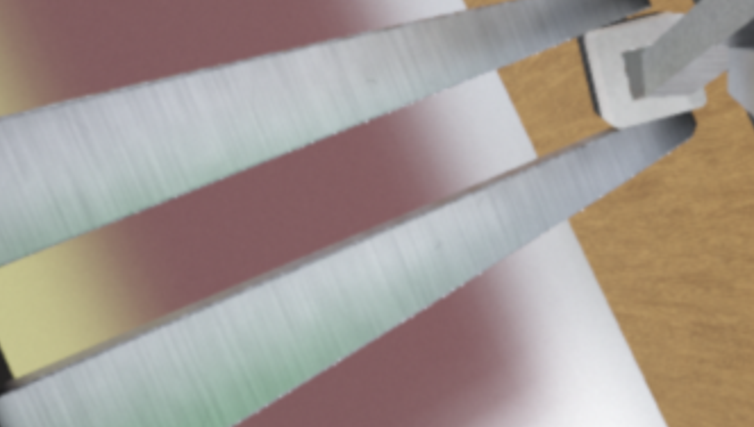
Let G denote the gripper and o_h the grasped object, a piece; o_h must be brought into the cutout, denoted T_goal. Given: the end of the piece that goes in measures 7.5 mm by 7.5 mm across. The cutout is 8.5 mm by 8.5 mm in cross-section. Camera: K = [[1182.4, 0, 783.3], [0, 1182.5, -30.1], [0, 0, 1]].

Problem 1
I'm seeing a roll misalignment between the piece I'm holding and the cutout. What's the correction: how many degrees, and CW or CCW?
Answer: 12.5° CCW

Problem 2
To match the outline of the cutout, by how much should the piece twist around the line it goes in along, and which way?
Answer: Anticlockwise, 12.5°.

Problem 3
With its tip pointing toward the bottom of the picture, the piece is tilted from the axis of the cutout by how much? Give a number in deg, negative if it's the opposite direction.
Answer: 17.5

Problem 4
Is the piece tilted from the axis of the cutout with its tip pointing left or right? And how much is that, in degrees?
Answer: 6.1° left

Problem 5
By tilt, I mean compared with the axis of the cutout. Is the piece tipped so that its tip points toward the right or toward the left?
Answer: Its tip points toward the left.
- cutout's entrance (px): (651,70)
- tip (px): (665,74)
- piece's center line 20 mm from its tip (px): (705,42)
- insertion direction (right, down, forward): [-0.30, 0.02, 0.95]
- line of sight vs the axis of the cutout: 11.9°
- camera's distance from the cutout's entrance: 20.7 cm
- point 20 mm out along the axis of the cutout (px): (676,78)
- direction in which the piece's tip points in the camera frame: [-0.39, 0.32, 0.86]
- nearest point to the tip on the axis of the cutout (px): (663,74)
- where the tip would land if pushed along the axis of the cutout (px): (652,70)
